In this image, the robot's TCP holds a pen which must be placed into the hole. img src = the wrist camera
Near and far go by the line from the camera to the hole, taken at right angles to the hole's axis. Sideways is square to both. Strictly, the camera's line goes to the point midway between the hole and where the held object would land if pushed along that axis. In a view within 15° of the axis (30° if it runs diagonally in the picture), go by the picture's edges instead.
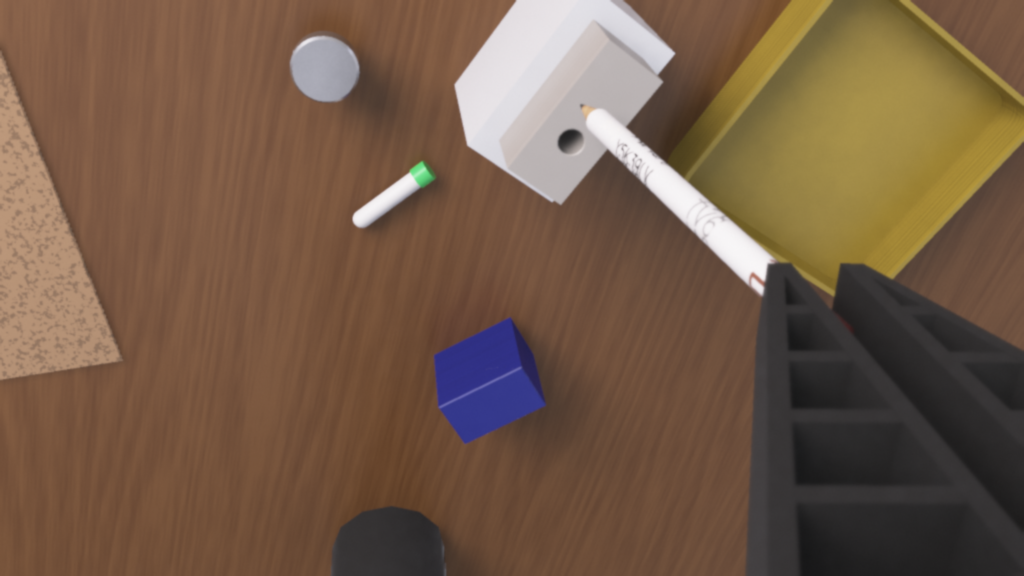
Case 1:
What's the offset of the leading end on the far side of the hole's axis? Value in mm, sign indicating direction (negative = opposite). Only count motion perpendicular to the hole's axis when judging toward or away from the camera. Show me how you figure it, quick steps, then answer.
Leading end at x=581, y=105, hole at x=571, y=142
Gap along the axis ≈ 7.4 mm
Pushed straight in, it lands at x=577, y=97
Its miss has a component of 36.5 px to the near side
Scale that way ≈ 2.72 px/mm
Offset = 36.5 / 2.72 = 13.4 mm
So: -13.4
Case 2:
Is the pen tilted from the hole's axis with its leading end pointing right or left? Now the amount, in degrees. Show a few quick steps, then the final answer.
Leading end at x=581, y=105
50 mm back along its center line: x=640, y=160
If it were straight, that would be at x=613, y=162
The difference has a component of 25.9 px right
At about 3.54 px/mm, that's 25.9 / 3.54 = 7.3 mm
Its tail end leans asin(7.3 / 50) = 8° that way, so its leading end points left
So: left, 8 deg
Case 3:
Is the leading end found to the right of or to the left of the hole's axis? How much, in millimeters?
right, 8.7 mm
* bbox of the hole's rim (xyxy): [558, 129, 584, 154]
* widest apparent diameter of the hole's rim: 27 px
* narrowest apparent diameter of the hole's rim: 24 px
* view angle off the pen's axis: 28 deg
